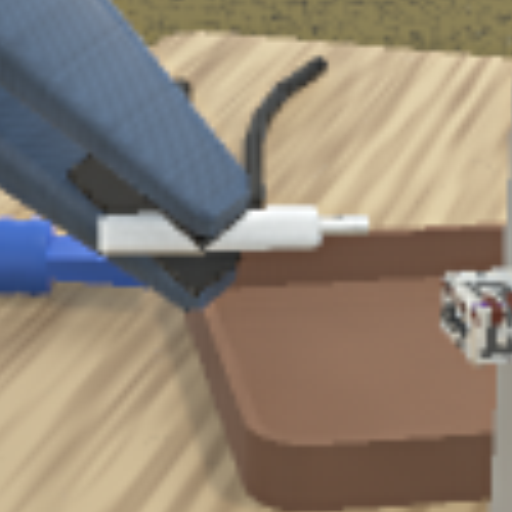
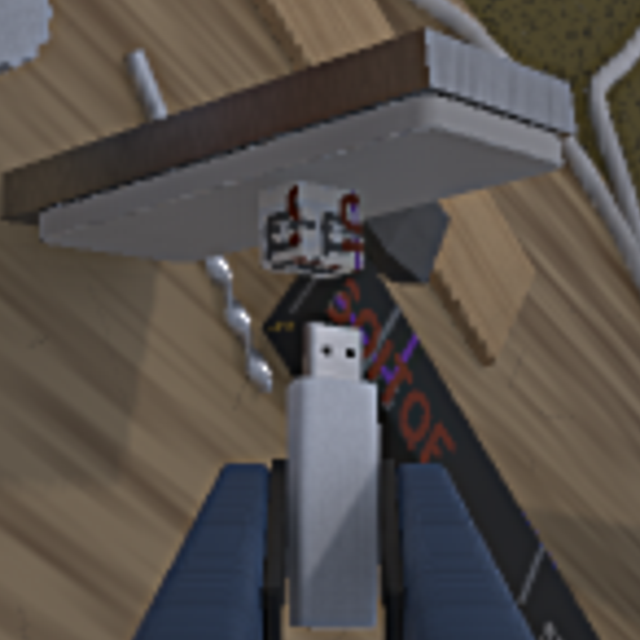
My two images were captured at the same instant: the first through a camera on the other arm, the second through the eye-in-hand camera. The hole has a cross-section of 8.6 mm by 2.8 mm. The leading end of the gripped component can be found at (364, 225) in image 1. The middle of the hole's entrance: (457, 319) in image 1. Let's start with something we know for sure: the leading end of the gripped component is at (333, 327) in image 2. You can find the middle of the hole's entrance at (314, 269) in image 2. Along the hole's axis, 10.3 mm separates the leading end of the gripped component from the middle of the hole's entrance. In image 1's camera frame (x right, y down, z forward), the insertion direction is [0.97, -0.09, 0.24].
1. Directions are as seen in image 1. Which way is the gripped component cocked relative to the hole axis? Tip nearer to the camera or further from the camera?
nearer
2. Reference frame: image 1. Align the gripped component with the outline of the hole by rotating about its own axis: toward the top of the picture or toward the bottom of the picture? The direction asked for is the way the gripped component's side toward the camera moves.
down
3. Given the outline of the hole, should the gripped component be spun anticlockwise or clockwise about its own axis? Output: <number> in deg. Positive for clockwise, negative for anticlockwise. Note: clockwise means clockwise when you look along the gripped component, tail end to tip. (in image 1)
19
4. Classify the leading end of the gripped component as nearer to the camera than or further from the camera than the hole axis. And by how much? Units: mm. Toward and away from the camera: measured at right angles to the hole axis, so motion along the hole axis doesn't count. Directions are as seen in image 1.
further, 4.9 mm
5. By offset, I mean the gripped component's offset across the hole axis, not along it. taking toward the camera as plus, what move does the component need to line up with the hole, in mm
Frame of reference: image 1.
+4.9 mm
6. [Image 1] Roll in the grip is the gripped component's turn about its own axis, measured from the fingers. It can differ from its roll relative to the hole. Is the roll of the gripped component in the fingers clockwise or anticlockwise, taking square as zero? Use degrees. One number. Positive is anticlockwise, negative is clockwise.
-31
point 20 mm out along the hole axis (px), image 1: (312, 332)
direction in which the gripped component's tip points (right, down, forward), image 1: [0.99, -0.04, 0.14]
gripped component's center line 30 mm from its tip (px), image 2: (333, 579)
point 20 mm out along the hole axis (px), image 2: (323, 417)
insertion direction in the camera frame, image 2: [-0.07, -0.93, 0.35]
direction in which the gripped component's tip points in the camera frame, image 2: [0.00, -0.90, 0.43]
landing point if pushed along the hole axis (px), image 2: (327, 247)
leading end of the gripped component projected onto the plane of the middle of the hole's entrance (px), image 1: (437, 219)
